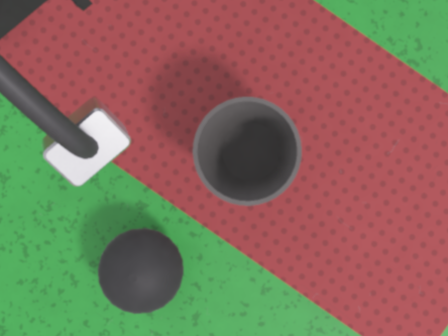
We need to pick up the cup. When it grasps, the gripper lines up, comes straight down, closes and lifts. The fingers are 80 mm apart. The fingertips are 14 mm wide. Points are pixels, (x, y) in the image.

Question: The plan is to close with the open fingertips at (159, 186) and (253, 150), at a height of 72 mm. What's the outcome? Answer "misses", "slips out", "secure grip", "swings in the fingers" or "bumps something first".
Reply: secure grip
